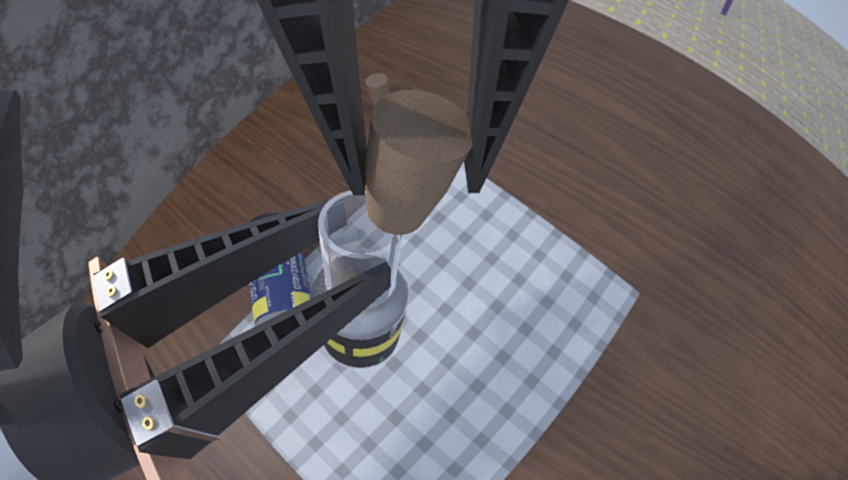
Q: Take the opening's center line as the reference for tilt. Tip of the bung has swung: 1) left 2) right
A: 1

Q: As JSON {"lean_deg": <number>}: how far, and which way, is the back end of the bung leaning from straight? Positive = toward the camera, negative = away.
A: {"lean_deg": 4}

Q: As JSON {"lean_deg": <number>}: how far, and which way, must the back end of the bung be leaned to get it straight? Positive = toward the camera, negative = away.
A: {"lean_deg": -4}

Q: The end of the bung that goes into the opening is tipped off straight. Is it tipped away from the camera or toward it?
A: away

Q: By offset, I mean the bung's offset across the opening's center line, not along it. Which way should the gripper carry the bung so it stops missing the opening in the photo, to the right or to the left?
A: It should carry it to the left.
